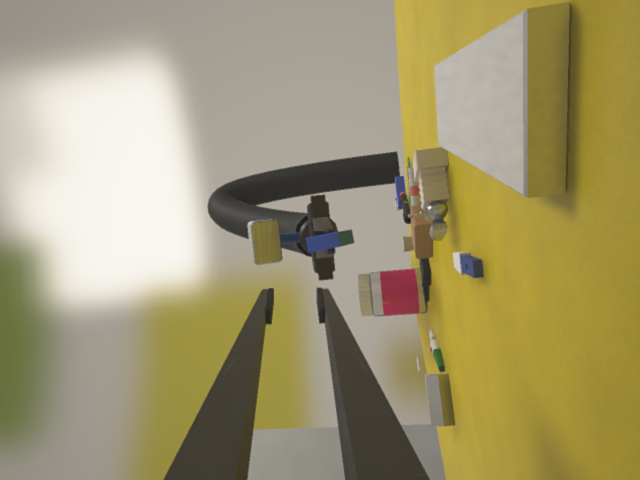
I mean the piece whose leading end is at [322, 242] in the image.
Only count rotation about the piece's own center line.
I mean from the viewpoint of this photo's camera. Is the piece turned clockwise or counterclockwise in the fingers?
Counterclockwise

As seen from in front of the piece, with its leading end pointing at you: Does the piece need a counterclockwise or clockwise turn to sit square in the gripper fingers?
Clockwise

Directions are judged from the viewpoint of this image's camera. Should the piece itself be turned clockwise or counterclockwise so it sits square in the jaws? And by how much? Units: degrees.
Clockwise, 6°
